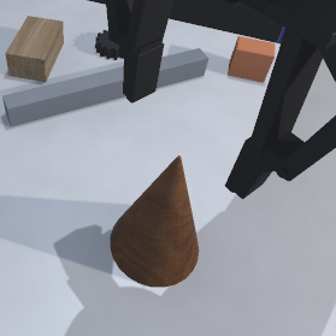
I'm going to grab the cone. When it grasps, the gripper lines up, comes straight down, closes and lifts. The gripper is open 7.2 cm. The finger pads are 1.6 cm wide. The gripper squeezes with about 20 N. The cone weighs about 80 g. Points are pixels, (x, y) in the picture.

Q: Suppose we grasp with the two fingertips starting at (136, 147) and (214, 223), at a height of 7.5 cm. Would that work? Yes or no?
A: Yes
